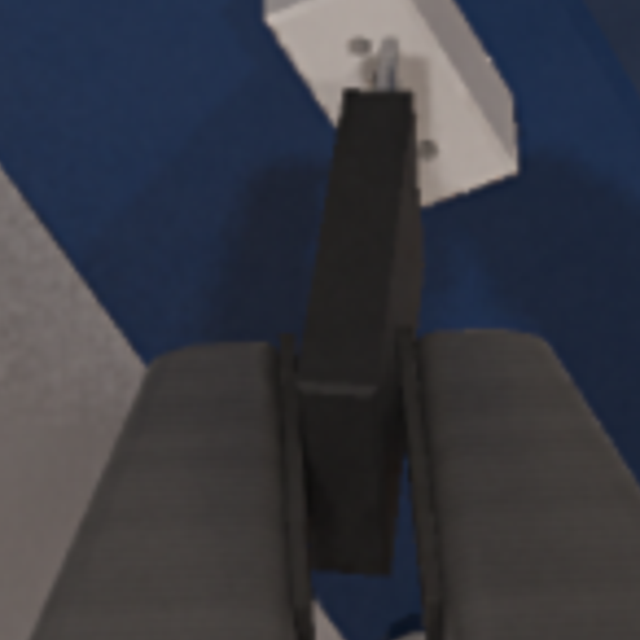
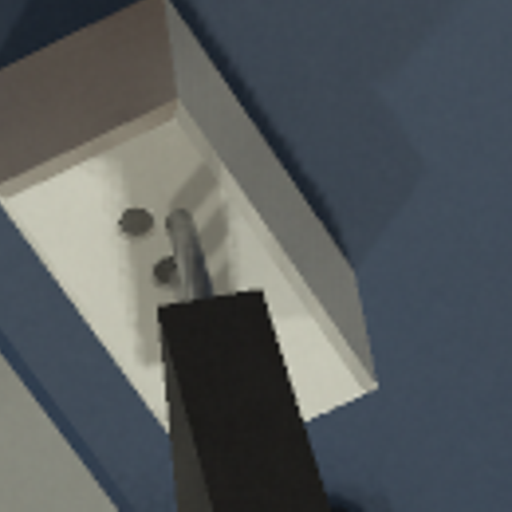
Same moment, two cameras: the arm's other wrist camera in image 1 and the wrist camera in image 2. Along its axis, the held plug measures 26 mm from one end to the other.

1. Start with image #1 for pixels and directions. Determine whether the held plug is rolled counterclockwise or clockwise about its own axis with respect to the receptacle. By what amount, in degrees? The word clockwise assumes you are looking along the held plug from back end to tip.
24° clockwise
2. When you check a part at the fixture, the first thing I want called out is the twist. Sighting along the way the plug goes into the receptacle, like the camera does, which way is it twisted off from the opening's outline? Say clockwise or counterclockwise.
clockwise
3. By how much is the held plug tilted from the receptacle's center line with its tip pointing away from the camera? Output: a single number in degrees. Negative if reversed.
+1
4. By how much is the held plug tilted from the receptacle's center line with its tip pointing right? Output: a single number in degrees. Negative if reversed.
+6
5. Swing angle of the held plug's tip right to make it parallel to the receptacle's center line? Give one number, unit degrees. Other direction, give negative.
-6
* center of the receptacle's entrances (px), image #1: (392, 100)
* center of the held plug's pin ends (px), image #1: (394, 102)
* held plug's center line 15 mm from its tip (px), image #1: (368, 301)
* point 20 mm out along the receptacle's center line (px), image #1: (398, 381)
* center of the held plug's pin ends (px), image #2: (186, 304)
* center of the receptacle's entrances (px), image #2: (188, 297)
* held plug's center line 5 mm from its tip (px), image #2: (214, 401)
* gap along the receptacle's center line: 0.3 mm
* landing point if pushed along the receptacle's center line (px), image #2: (186, 298)
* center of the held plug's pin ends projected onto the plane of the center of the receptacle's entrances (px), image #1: (394, 99)
